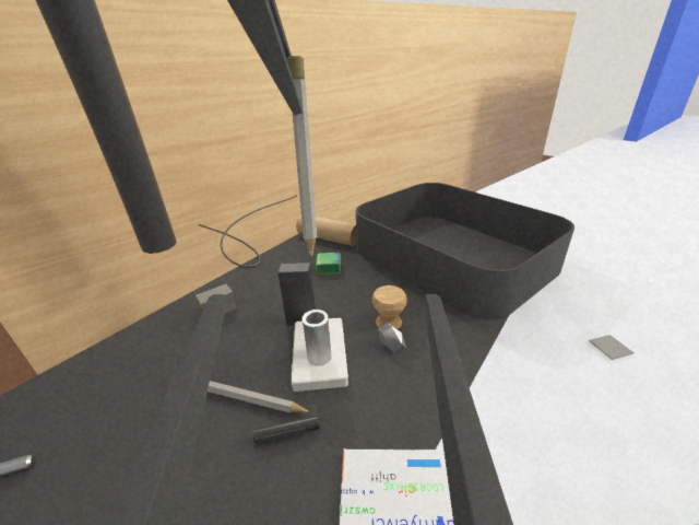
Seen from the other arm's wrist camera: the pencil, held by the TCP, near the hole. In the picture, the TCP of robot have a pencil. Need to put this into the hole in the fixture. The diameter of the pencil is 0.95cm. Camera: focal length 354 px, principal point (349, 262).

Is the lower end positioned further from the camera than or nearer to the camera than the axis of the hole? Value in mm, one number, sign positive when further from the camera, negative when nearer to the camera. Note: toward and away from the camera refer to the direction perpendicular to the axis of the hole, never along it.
-12.2
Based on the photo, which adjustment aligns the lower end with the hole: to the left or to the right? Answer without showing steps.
left
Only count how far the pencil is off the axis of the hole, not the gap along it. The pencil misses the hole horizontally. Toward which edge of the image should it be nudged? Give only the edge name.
left
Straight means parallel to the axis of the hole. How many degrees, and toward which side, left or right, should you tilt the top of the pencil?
1.5 degrees, left
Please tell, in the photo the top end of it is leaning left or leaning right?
right
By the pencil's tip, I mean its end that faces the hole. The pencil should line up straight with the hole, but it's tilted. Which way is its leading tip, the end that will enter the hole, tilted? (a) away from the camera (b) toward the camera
b
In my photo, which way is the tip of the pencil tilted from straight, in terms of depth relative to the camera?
Toward the camera
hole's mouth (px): (315, 317)
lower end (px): (311, 255)
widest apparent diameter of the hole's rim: 19 px
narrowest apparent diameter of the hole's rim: 12 px
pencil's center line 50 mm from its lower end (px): (305, 182)
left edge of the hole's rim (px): (305, 319)
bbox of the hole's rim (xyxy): [305, 311, 324, 324]
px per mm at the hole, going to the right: 1.2
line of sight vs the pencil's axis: 71.8°
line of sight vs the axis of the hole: 50.7°
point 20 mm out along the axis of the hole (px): (312, 298)
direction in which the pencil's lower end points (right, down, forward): [0.04, 0.94, 0.34]
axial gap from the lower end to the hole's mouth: 65.3 mm
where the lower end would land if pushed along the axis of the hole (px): (319, 327)
